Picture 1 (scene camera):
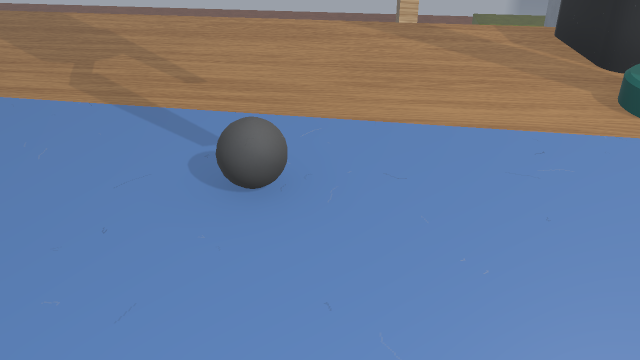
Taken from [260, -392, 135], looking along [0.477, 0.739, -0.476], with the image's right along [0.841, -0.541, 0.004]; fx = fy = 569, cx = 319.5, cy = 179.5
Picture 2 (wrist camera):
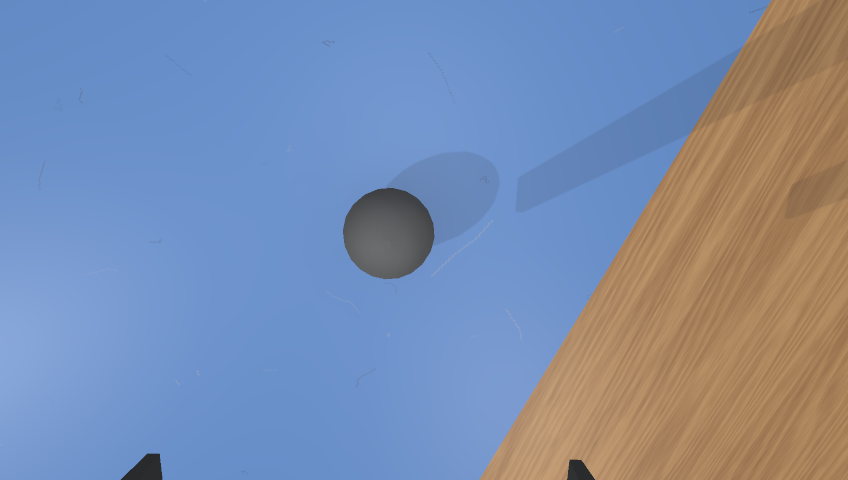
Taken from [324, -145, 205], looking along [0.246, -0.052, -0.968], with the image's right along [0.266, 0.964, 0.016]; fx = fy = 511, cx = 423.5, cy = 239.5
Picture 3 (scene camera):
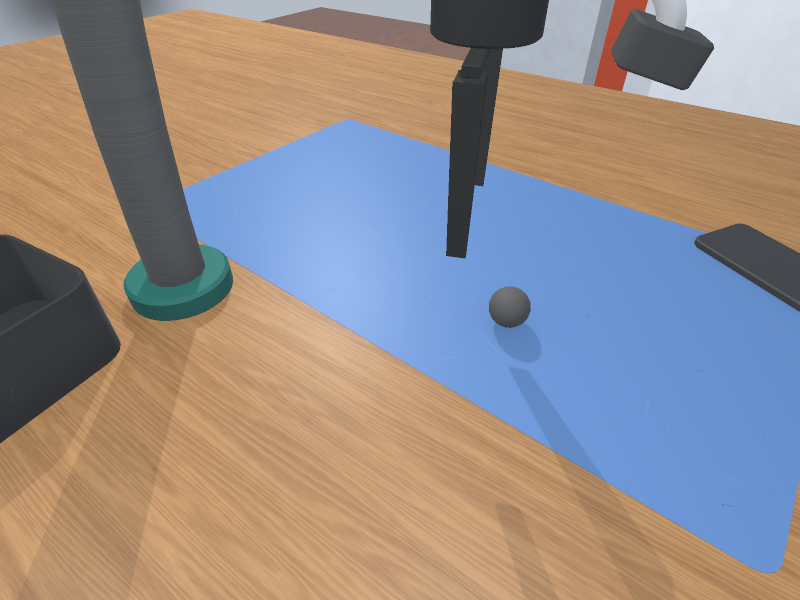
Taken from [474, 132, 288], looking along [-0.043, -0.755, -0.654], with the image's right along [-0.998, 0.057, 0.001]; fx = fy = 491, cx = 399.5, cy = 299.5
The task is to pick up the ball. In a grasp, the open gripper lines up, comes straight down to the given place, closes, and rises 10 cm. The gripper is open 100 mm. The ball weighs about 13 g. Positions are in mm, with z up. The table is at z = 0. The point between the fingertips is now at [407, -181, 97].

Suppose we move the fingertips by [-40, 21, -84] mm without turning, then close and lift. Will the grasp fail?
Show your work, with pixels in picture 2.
Open fingertips: [277, 225] and [537, 231]
Their height above the table: 13 mm
Way in: clear.
The fingers overlap it by 21 mm from their tips.
Width at the pads: 34 mm
Once gripped, the pads press on it head-on.
Weight: about 13 g
Center of mass: [388, 233], 1 mm horizontally from the middle of where it's gripped
The pads can hold that.
Answer: No
